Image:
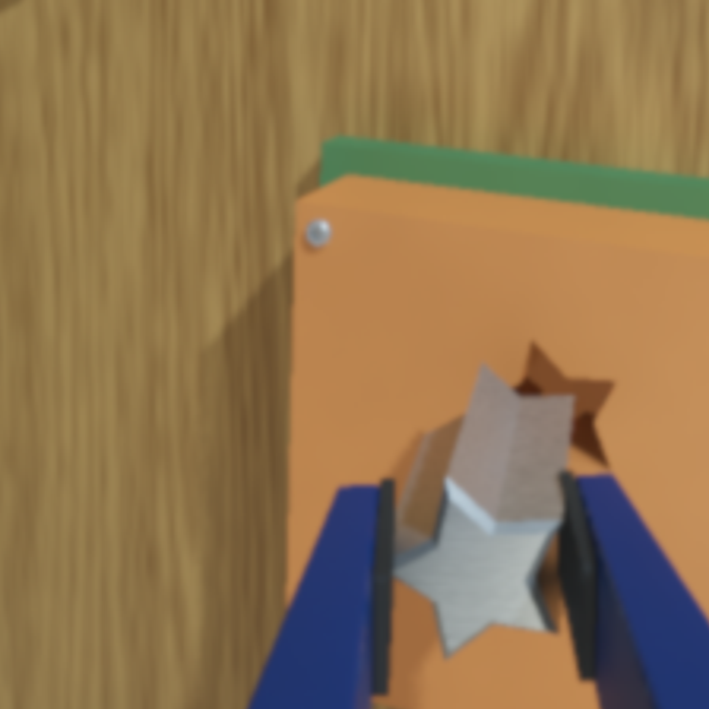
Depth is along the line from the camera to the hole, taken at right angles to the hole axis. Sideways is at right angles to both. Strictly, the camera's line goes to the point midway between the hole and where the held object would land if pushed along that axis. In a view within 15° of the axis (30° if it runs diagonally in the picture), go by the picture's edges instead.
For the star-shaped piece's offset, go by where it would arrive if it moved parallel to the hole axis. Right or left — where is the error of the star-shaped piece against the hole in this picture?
Left

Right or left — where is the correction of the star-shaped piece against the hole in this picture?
Right

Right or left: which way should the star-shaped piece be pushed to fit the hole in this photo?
It should be pushed to the right.

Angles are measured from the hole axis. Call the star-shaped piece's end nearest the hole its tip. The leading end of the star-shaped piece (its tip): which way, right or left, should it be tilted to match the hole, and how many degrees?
Right, 10°

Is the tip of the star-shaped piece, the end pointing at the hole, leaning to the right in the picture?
No
